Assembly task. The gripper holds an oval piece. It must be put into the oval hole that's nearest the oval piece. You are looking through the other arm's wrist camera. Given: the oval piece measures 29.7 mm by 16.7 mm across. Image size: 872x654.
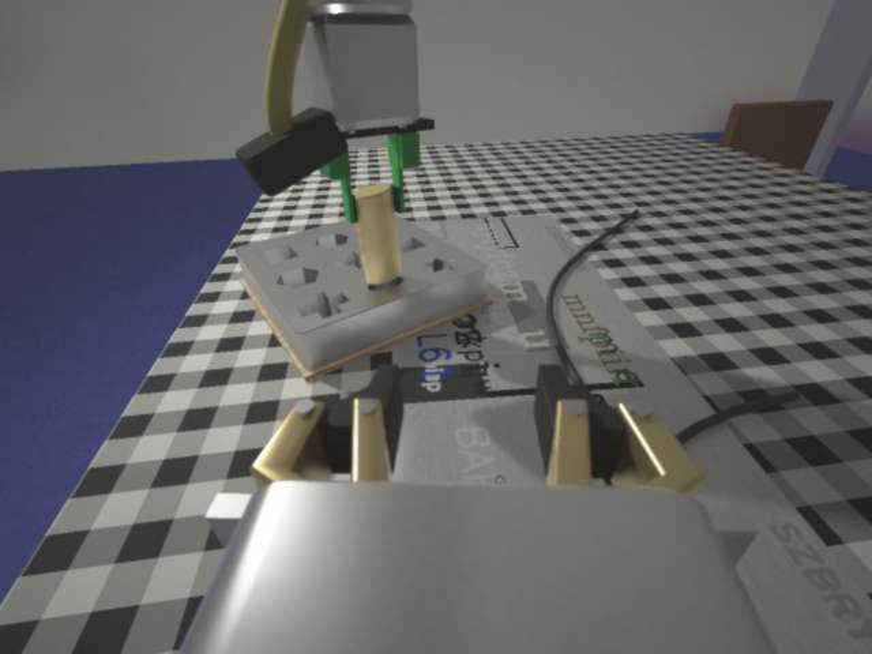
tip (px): [384, 276]
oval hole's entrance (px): [385, 283]
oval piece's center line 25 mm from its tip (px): [380, 249]
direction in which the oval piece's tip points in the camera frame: [0.04, 0.74, 0.68]
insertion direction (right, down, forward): [0.02, 0.82, 0.57]
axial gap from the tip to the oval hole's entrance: 3.3 mm
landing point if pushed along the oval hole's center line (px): [385, 280]
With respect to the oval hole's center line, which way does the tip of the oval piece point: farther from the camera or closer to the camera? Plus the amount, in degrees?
7° farther
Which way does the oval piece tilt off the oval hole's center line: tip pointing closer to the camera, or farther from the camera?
farther
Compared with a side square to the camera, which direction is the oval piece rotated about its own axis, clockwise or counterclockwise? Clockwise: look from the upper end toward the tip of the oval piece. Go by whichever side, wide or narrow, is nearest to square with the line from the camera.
counterclockwise
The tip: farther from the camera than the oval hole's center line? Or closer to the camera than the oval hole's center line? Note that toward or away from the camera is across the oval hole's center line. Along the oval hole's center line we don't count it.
farther
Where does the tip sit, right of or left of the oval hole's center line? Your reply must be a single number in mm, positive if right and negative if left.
-0.3
